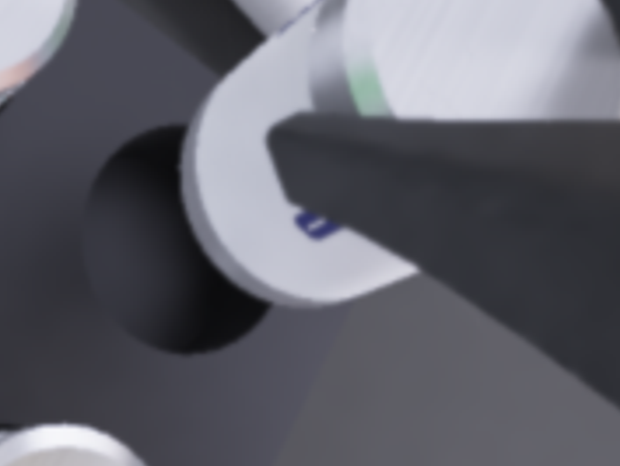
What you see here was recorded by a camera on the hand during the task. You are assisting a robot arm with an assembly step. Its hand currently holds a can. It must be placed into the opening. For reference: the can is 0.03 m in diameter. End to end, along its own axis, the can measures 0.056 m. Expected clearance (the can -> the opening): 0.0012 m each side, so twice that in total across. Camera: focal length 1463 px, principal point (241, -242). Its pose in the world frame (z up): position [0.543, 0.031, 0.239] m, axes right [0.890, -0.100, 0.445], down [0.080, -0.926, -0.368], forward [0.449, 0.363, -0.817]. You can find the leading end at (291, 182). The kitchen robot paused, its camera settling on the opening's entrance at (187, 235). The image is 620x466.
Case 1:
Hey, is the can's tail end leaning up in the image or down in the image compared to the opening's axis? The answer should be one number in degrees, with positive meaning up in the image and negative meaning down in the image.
4
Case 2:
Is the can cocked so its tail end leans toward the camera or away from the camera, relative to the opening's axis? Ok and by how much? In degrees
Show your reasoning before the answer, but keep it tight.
If it were straight, the can would be seen about 27° from end-on
It's seen about 24° from end-on
Its tail end leans 27 - 24 = 3° toward the camera, so its leading end points away from the camera
Final answer: toward, 3°
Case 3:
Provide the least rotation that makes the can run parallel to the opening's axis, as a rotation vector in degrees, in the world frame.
[3, 4, 0]
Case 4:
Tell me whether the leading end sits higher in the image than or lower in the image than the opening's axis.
higher
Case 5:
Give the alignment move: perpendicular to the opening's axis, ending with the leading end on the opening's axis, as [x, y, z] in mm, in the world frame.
[1.0, -1.0, 0.1]
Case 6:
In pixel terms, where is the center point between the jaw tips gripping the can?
(433, 78)
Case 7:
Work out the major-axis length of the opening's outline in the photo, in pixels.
231 px
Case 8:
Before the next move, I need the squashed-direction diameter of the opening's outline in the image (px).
205 px
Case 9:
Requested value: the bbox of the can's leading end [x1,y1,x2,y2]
[192, 80, 386, 291]
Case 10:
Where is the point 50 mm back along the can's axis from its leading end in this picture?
(473, 69)
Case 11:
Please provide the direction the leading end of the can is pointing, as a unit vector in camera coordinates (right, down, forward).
[-0.32, 0.46, 0.83]
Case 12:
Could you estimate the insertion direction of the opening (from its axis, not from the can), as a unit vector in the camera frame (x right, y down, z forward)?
[-0.39, 0.41, 0.82]
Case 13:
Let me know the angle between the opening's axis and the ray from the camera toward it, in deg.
22°
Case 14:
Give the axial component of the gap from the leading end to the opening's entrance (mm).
39.1 mm
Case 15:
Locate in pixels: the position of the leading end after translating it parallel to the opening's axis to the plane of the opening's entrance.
(180, 229)
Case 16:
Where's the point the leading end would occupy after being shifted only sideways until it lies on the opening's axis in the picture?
(299, 190)
